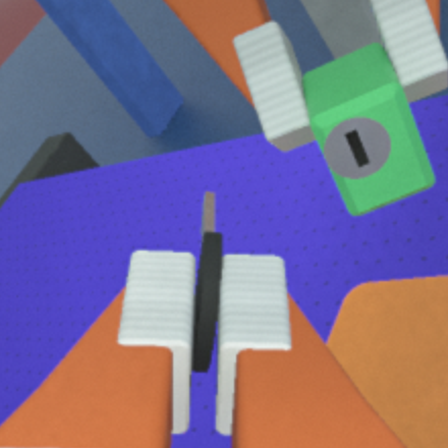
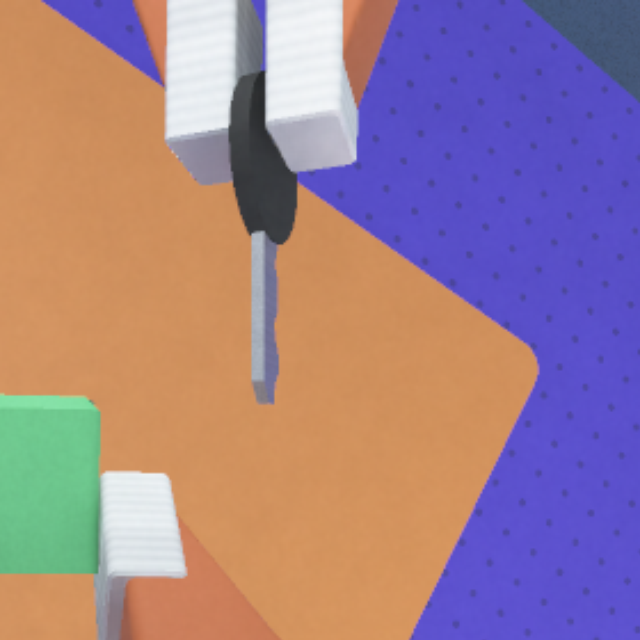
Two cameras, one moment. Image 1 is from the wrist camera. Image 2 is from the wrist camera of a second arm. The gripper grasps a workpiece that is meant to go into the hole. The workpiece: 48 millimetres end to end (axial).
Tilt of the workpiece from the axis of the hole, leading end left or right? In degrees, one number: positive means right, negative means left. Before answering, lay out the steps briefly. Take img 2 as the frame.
Leading end at (265, 403)
30 mm back along its center line: (265, 202)
If it were straight, that would be at (267, 203)
The difference has a component of 2.5 px left
At about 6.75 px/mm, that's 2.5 / 6.75 = 0.4 mm
Its rear end leans asin(0.4 / 30) = 1° that way, so its leading end points right
=> 1

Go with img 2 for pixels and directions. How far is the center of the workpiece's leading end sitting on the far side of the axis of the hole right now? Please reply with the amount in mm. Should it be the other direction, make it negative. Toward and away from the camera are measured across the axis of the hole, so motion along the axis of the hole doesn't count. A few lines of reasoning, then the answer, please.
Img 2: leading end at (265, 403), hole at (49, 402)
Img 1: leading end at (207, 201), hole at (357, 148)
Let g be the gap along the axis, d the offset away from img 2's camera, and s the offset to the right in img 2
s ≈ 32.4 mm
In img 2 it looks 0.3 mm out along the axis: 0.99 g - 0.14 d + 0.02 s = 0.3
In img 1 it looks 0.8 mm out along the axis: 0.45 g + 0.89 d - 0.06 s = 0.8
Solving: g = 0.1 mm, d = 3.0 mm
=> 3.0

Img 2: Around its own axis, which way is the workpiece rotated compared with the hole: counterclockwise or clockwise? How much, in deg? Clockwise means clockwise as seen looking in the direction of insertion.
clockwise, 34 deg
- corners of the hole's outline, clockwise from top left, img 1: (344, 133), (356, 128), (370, 163), (358, 167)
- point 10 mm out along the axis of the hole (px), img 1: (364, 171)
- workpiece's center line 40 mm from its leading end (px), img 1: (205, 315)
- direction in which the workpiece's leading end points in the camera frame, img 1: [-0.05, -0.58, 0.81]
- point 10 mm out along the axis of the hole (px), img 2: (50, 335)
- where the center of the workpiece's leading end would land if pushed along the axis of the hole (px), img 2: (265, 405)
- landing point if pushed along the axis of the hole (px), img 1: (207, 200)

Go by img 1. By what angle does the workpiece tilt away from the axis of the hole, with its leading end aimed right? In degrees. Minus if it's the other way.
-1
